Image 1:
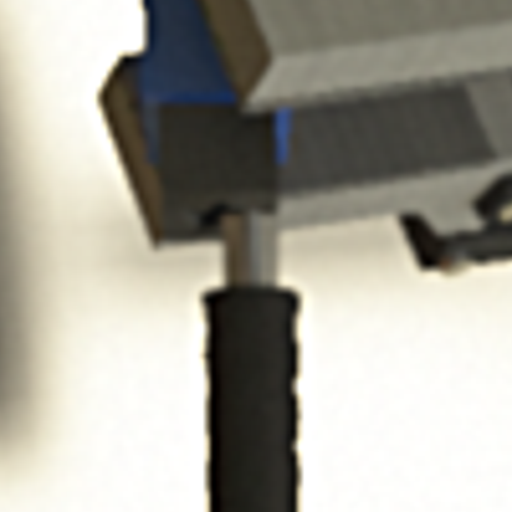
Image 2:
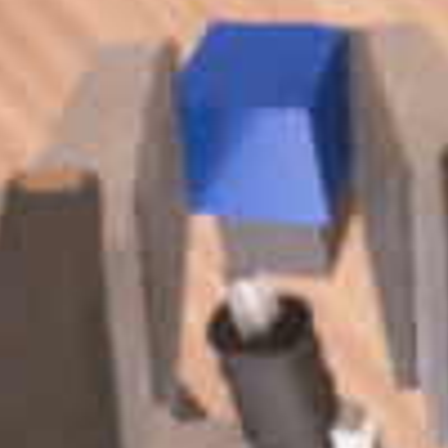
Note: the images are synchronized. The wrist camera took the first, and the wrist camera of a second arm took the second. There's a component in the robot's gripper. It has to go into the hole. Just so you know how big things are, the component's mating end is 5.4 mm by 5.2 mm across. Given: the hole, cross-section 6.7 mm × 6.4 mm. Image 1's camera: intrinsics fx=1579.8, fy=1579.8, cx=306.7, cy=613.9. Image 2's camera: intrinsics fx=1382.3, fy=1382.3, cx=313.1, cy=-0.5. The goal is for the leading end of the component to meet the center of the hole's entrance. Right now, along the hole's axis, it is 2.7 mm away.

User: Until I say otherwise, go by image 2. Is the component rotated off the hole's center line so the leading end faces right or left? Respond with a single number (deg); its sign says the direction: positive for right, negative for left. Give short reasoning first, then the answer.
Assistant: Leading end at (239, 270)
20 mm back along its center line: (283, 390)
If it were straight, that would be at (269, 392)
The difference has a component of 13.5 px right
At about 8.49 px/mm, that's 13.5 / 8.49 = 1.6 mm
Its rear end leans asin(1.6 / 20) = 5° that way, so its leading end points left
=> -5
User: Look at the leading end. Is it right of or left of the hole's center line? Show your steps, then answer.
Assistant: Leading end at (239, 270), hole at (293, 238)
Gap along the axis ≈ 2.7 mm
Pushed straight in, it lands at (235, 252)
Its miss has a component of 60.1 px left
Scale that way ≈ 9.15 px/mm
Offset = 60.1 / 9.15 = 6.6 mm
=> left
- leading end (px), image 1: (250, 218)
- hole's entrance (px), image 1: (219, 218)
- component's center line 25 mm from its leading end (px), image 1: (253, 477)
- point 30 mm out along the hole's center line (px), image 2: (332, 421)
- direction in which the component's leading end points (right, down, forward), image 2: [-0.23, -0.82, -0.53]
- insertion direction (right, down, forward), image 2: [-0.15, -0.83, -0.54]
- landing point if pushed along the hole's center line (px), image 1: (249, 191)
